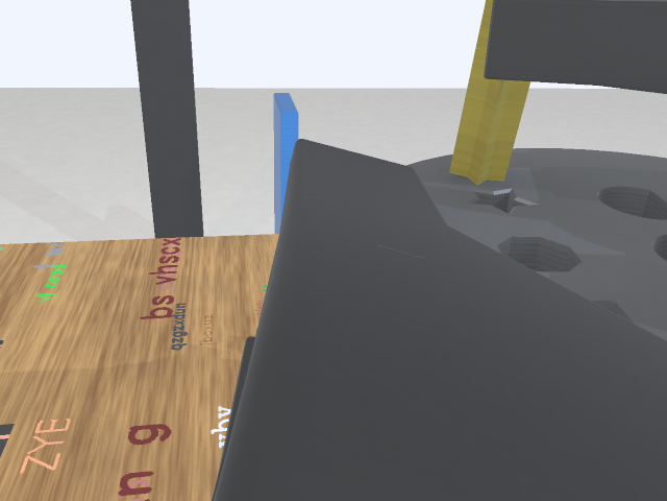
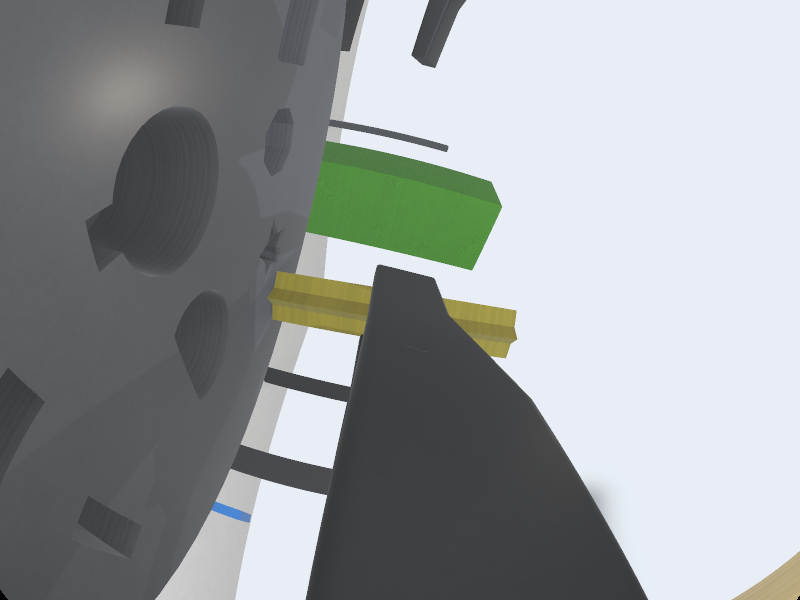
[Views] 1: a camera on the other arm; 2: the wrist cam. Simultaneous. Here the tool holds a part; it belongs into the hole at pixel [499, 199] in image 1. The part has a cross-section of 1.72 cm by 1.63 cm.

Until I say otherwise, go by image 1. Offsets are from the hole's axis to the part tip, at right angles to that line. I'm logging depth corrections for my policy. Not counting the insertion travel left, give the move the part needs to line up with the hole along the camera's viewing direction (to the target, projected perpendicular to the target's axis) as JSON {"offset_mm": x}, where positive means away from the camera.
{"offset_mm": -17.5}
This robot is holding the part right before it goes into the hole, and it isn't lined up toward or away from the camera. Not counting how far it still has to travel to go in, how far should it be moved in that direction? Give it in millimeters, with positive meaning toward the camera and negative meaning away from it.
+17.5 mm
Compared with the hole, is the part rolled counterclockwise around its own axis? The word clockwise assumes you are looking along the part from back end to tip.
no
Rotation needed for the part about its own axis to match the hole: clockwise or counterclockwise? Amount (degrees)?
11 degrees counterclockwise
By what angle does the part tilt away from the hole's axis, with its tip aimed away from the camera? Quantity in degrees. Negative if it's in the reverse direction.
+5
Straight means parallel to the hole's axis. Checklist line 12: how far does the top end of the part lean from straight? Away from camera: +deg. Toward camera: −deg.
-5°
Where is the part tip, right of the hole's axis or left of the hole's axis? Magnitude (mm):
7.9 mm left
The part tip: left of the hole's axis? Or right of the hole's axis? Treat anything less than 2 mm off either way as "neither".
left
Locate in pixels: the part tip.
(476,173)
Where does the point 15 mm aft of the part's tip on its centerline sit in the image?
(486,128)
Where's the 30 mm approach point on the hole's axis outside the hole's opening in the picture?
(516,95)
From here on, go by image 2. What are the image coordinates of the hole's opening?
(272,250)
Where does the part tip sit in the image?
(277,294)
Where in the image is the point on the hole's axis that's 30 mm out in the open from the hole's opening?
(364,270)
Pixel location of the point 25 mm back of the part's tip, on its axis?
(344,306)
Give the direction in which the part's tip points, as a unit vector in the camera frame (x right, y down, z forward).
[-0.99, -0.16, 0.00]
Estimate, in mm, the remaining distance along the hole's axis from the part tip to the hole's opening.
1.0 mm
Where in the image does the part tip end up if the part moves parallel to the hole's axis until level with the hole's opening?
(275,293)
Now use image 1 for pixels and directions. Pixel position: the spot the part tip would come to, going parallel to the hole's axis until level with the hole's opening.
(475,176)
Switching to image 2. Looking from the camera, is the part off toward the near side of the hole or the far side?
Far side
